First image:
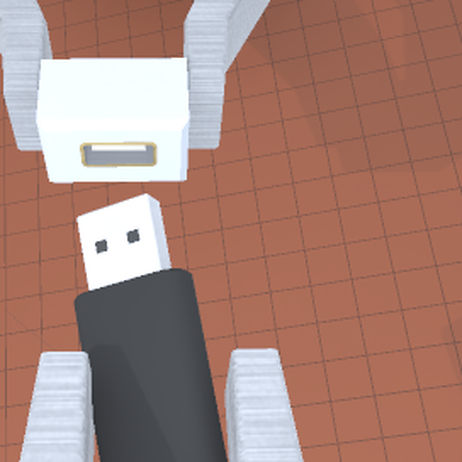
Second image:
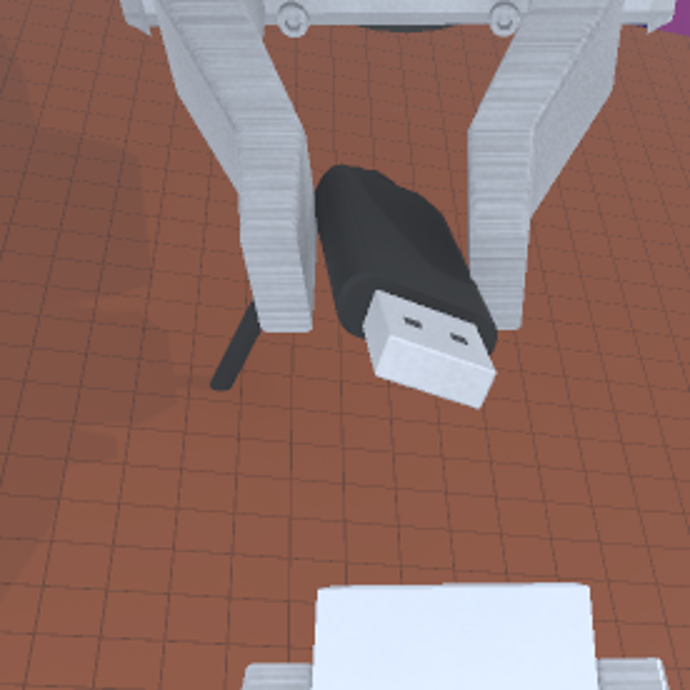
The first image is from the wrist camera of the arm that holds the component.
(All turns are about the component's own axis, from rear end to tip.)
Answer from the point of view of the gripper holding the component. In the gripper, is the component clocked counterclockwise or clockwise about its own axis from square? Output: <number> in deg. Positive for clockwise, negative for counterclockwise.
-24
